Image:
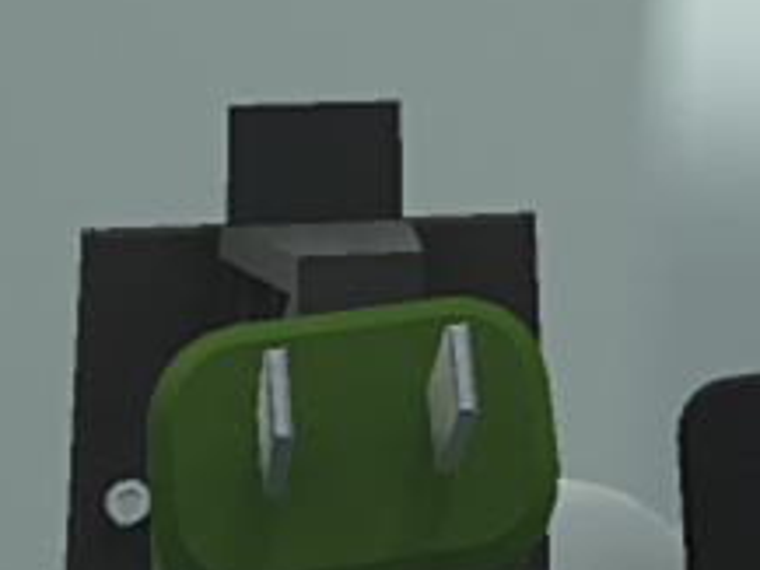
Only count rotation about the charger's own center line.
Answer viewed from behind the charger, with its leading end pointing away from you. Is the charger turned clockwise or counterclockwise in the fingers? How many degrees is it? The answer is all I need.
4.9° clockwise
